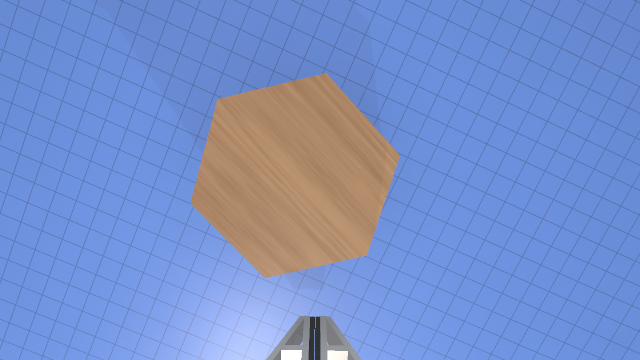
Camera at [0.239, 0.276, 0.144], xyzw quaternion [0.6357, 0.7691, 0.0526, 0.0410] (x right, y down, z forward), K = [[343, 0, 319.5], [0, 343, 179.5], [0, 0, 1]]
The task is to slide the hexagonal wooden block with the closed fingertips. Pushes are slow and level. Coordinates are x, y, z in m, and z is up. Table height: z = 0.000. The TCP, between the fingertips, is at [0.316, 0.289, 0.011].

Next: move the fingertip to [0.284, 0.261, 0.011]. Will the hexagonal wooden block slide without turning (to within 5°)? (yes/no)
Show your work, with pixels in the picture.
The push goes from [315, 325] to [259, 239].
In the picture, it goes mostly up.
The center of mass is at [297, 174].
The push's line passes left of the center of mass.
Pushing up, left of the center of mass, turns it clockwise.
Answer: no

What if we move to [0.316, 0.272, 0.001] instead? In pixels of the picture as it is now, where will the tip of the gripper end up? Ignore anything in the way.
[277, 305]
